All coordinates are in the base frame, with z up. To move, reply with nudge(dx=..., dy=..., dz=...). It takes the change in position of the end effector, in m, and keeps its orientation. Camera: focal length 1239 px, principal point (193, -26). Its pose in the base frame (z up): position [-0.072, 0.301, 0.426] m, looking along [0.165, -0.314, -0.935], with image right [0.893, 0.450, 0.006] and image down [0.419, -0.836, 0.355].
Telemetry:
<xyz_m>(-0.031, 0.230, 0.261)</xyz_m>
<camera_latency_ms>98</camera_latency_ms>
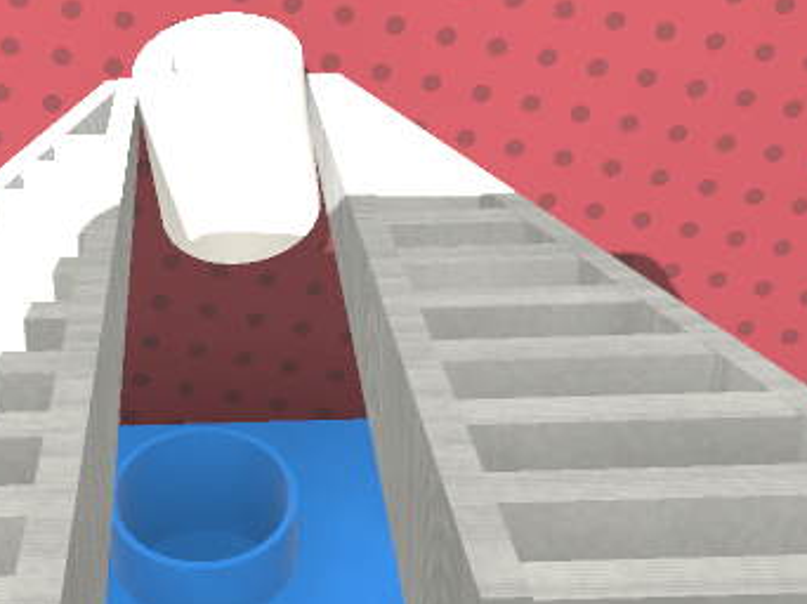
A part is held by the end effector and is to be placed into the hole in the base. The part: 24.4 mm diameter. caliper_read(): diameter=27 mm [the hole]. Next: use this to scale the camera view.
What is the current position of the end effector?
(-0.031, 0.230, 0.261)
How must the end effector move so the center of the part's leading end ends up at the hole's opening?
nudge(dx=0.014, dy=-0.041, dz=0.014)
